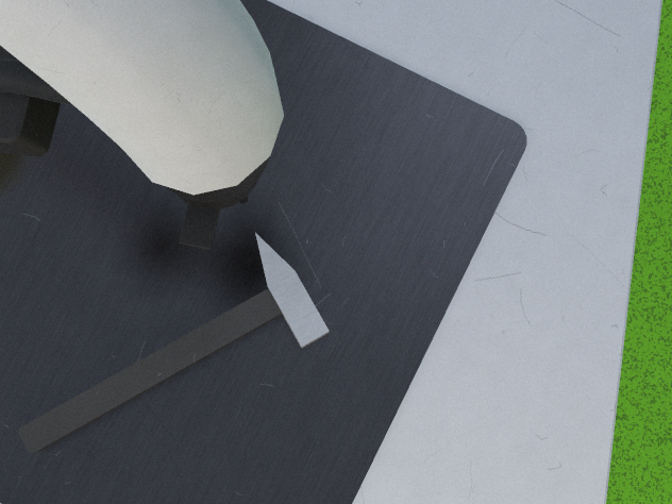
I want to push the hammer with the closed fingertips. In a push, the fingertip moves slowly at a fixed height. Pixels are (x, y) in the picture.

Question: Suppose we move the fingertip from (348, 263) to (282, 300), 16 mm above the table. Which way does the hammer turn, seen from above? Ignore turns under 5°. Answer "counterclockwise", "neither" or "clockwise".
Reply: neither
